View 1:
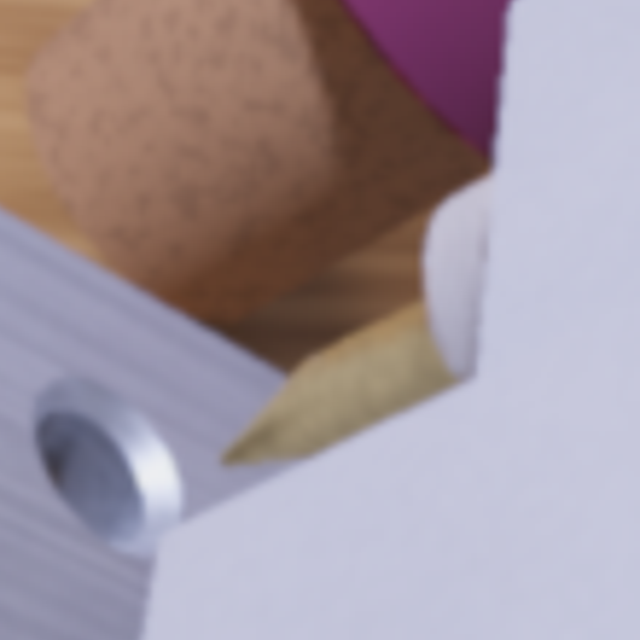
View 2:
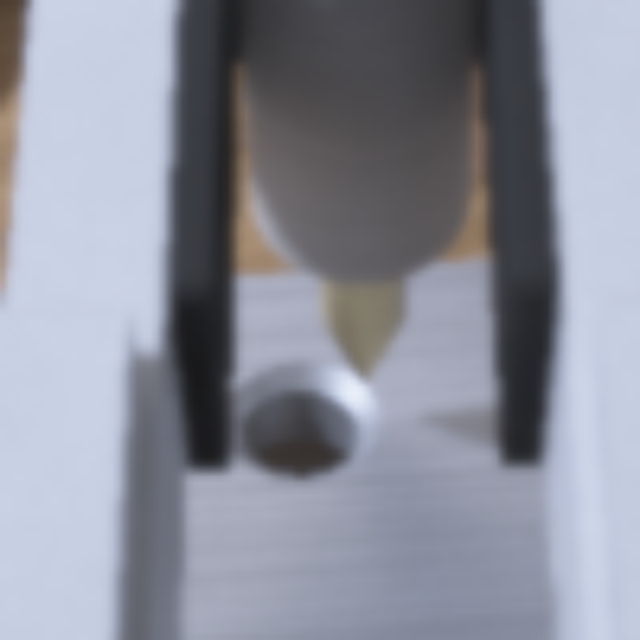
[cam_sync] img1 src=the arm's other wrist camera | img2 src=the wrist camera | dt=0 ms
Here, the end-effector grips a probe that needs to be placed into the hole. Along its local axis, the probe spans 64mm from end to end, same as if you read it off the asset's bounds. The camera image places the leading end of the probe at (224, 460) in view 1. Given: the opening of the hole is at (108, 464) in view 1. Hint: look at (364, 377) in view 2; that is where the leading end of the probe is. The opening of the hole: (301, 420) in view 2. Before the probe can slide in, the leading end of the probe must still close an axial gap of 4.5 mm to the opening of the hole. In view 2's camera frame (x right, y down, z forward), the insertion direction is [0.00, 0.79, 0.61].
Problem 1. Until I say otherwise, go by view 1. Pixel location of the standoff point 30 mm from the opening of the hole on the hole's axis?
(535, 174)
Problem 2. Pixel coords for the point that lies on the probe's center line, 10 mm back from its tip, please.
(356, 393)
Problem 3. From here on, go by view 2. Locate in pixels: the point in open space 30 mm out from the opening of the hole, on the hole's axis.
(305, 92)
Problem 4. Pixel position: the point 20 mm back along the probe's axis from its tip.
(362, 207)
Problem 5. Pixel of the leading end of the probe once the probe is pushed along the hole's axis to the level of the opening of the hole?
(362, 421)
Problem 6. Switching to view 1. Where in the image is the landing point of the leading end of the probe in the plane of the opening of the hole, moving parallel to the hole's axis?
(164, 500)
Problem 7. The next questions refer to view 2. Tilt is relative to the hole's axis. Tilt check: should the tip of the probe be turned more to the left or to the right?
left
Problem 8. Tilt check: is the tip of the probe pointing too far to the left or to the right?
right
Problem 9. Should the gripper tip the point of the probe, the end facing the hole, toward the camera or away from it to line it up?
Toward the camera
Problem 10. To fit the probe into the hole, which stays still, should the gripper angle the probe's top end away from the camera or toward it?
Angle the top end 11 degrees away from the camera.
